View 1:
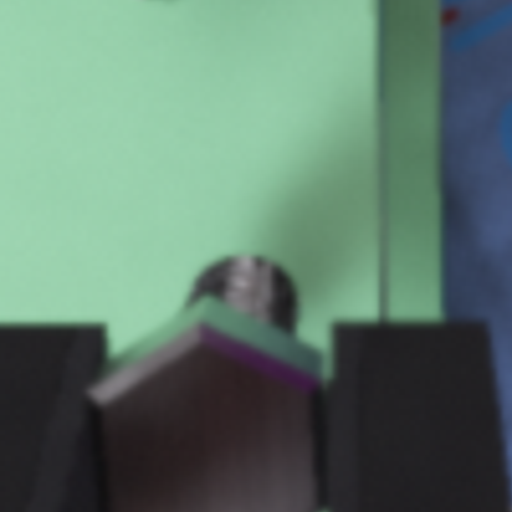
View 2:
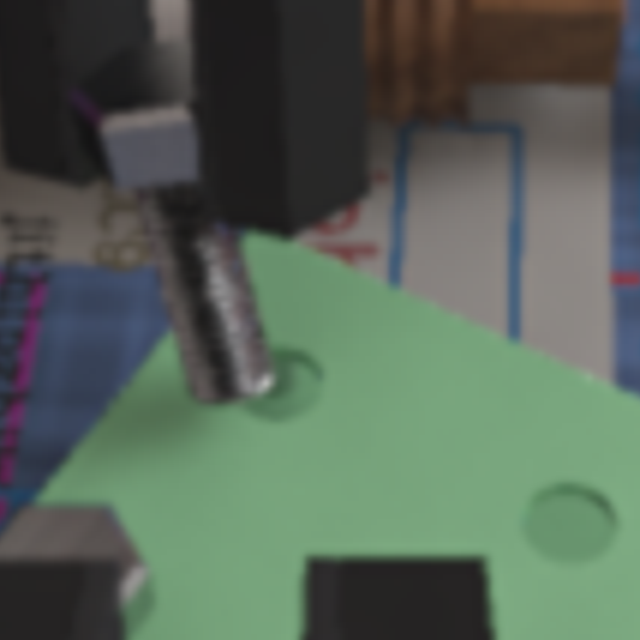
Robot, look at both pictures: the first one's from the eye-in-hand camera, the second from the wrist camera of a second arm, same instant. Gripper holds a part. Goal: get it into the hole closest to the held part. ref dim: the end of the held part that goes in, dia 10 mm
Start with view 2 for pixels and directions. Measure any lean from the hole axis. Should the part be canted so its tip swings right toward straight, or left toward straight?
Left
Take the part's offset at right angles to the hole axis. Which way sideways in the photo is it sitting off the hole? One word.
left
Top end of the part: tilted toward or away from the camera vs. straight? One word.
away
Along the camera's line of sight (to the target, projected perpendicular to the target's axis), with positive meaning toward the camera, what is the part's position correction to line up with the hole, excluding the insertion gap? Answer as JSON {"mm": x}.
{"mm": -1.2}
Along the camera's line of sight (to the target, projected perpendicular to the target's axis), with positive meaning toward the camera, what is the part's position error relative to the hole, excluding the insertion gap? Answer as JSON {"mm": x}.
{"mm": 1.2}
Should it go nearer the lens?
No
